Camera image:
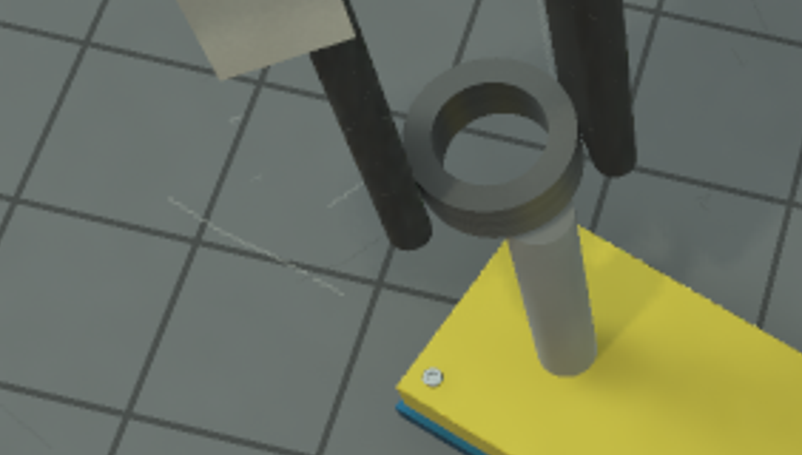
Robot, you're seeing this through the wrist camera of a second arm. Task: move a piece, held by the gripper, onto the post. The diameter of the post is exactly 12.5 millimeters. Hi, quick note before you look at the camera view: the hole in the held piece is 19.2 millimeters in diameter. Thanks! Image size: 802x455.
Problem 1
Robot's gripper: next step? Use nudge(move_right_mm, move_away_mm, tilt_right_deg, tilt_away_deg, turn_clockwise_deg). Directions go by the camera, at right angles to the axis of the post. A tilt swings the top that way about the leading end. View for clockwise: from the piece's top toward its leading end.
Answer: nudge(4.3, -9.5, 3, -1, 0)
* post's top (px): (537, 211)
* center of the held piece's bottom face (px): (500, 162)
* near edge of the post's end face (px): (545, 243)
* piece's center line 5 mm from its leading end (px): (495, 147)
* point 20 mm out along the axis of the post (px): (525, 151)
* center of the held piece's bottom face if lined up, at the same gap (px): (536, 206)
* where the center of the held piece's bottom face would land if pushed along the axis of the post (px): (501, 167)
